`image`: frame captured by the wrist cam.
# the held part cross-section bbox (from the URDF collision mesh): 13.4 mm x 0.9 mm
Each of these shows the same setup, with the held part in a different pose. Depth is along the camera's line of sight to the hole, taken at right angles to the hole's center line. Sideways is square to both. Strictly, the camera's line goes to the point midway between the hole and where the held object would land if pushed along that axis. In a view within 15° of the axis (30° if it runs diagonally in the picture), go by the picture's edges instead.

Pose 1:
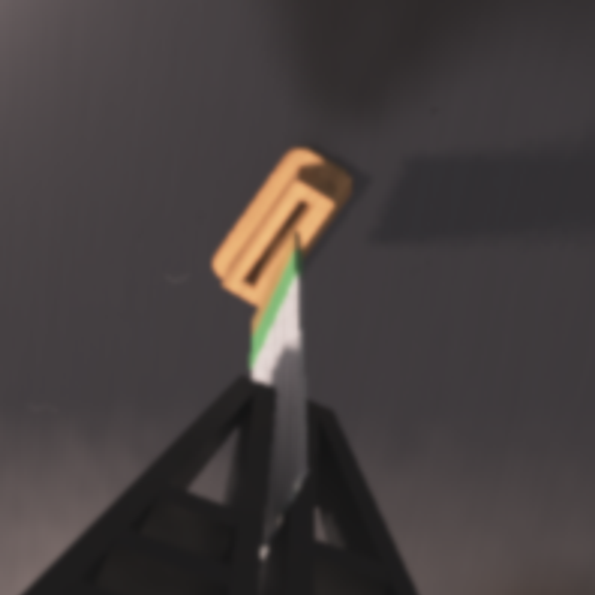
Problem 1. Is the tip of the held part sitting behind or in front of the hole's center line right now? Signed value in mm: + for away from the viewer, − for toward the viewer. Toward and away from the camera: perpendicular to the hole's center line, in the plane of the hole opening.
-2.0
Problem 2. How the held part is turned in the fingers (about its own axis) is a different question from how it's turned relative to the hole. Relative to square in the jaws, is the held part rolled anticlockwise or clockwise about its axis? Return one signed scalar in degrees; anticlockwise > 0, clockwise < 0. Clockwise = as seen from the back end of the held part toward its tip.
0
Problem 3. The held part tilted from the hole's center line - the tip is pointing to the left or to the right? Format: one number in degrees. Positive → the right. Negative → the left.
-7
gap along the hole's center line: 11.5 mm

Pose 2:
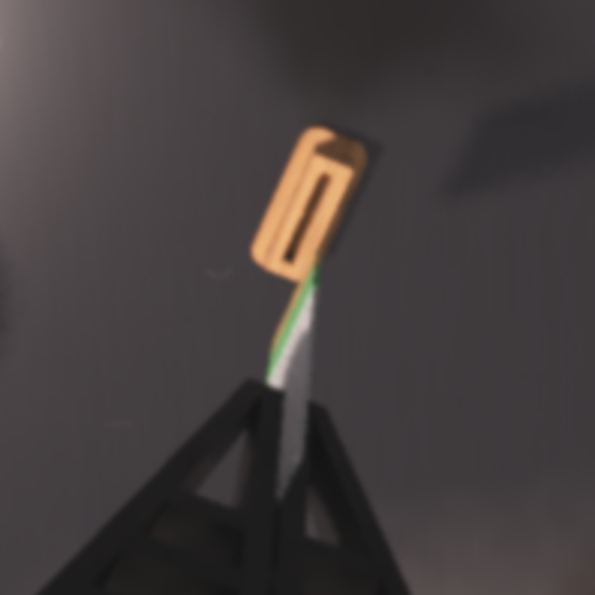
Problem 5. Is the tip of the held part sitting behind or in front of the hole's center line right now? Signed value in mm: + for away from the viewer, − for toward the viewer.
0.0
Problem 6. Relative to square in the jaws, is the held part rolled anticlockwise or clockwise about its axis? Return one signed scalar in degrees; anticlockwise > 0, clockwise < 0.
0
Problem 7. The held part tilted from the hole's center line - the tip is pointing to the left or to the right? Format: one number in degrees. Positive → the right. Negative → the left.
0
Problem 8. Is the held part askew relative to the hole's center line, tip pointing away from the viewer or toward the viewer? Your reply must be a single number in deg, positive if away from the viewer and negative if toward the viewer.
0
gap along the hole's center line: 23.7 mm

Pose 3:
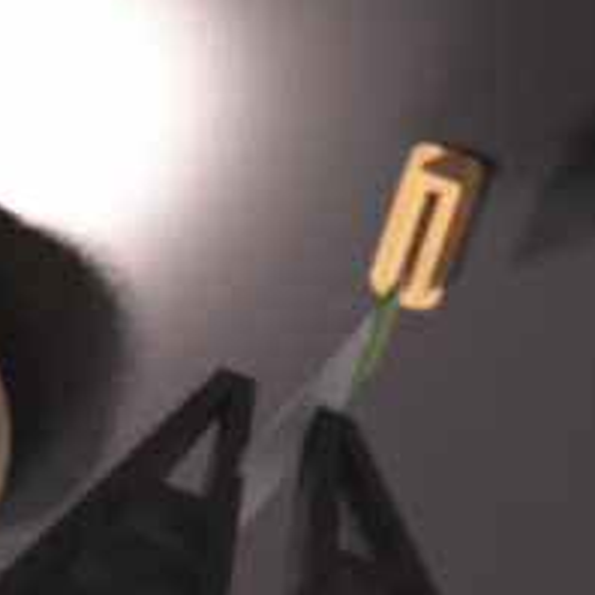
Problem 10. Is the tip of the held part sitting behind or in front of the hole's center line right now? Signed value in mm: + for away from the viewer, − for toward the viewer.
4.1
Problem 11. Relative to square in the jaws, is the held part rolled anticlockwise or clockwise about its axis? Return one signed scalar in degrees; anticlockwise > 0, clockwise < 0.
6
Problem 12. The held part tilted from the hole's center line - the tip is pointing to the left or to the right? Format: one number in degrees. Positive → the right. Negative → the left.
6
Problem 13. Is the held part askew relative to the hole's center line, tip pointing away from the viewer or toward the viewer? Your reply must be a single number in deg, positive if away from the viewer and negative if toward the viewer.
-4
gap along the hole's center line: 14.9 mm

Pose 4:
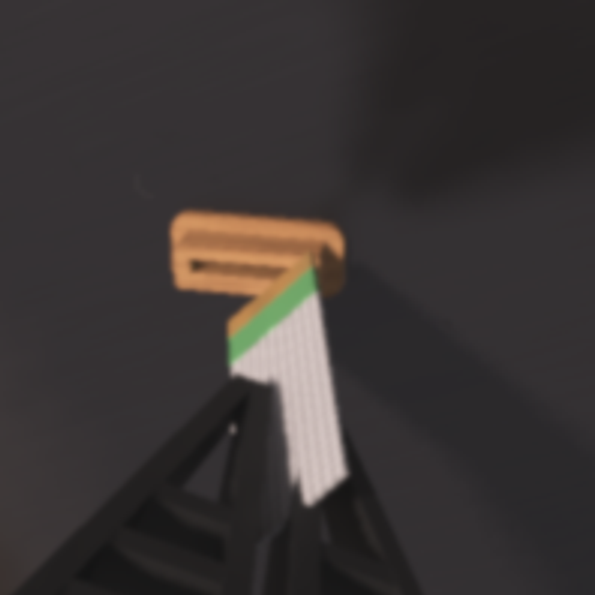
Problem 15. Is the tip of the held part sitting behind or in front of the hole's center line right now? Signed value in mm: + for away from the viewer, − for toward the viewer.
-2.0
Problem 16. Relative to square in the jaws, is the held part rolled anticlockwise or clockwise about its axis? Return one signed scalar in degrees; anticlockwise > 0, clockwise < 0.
-24
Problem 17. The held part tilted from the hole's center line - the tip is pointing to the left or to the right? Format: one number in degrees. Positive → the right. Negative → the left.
-15
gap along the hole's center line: 4.1 mm

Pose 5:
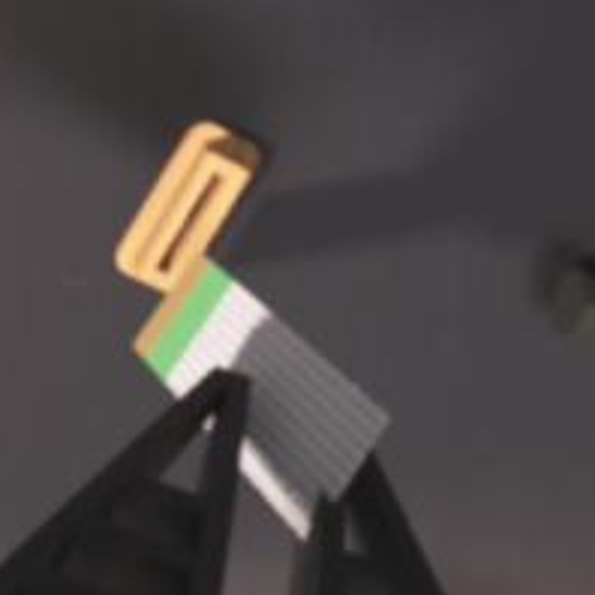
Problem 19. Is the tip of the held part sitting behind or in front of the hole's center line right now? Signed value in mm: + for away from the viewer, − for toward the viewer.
5.4
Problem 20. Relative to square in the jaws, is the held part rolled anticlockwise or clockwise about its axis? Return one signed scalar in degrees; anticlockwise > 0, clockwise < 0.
-14
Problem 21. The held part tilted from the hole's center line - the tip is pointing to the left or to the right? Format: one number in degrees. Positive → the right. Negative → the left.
-18
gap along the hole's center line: 8.2 mm

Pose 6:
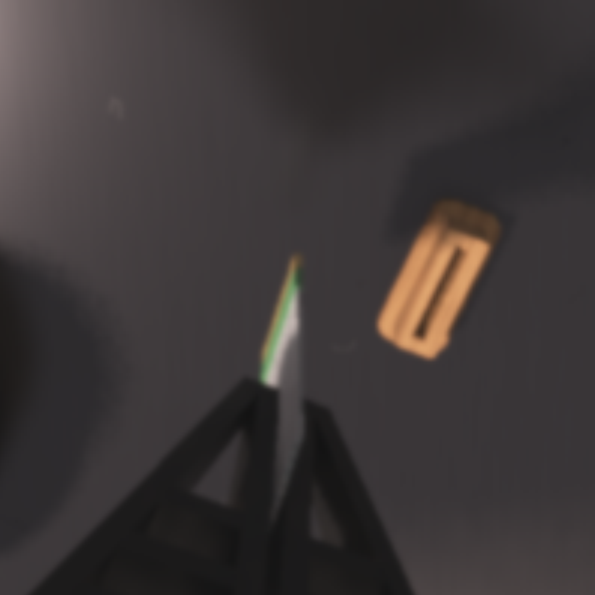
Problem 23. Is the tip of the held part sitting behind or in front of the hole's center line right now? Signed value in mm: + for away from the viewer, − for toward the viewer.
-6.0
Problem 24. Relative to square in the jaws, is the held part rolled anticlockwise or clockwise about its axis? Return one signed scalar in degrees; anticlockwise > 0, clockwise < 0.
6
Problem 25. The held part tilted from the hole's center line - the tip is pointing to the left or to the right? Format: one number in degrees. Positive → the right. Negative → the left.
-3
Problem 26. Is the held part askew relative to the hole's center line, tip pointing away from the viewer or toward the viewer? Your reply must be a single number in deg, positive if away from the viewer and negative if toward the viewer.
3
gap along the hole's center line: 15.2 mm

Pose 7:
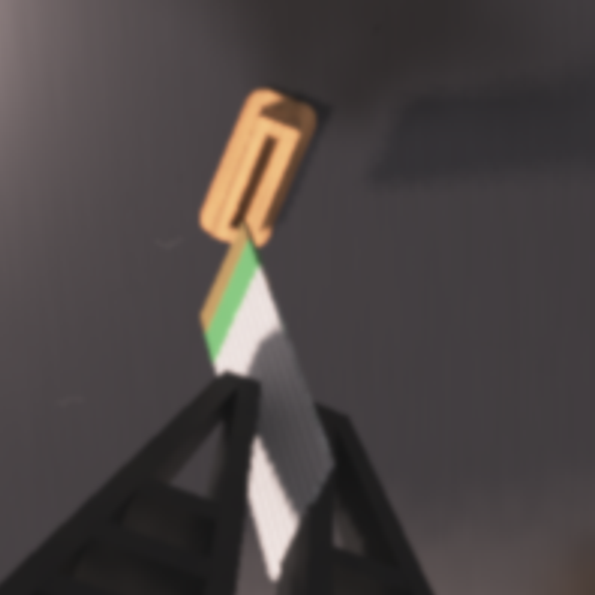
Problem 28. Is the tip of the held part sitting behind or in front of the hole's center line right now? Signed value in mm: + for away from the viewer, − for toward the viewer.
3.0
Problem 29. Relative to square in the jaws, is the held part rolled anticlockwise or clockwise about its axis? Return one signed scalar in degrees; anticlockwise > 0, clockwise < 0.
0
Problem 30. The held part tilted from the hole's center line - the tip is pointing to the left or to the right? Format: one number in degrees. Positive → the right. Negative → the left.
-16
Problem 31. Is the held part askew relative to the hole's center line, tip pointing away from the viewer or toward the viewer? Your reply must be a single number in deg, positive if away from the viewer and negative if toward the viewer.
-3
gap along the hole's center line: 21.3 mm

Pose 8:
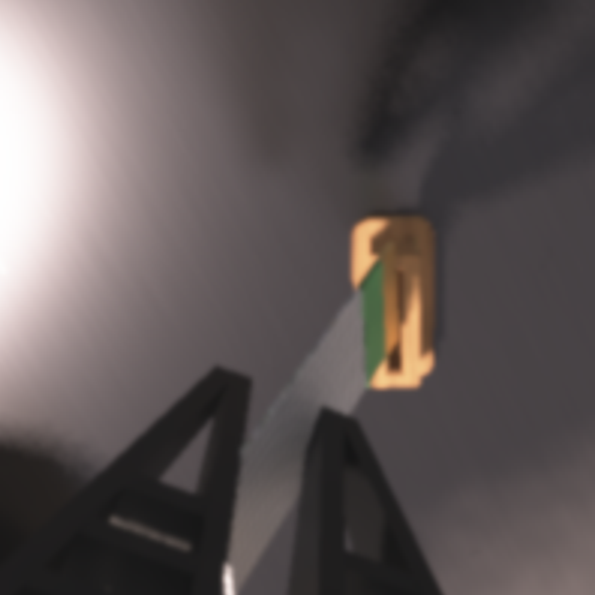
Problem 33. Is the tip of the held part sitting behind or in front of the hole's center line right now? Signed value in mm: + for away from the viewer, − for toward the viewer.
-4.7
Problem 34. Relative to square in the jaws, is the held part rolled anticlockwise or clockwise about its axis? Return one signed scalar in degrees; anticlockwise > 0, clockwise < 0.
27
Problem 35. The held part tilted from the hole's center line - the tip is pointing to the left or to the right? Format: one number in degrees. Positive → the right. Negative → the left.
22
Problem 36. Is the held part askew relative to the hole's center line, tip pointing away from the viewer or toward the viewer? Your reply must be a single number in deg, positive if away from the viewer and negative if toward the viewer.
-3
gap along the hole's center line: 0.6 mm
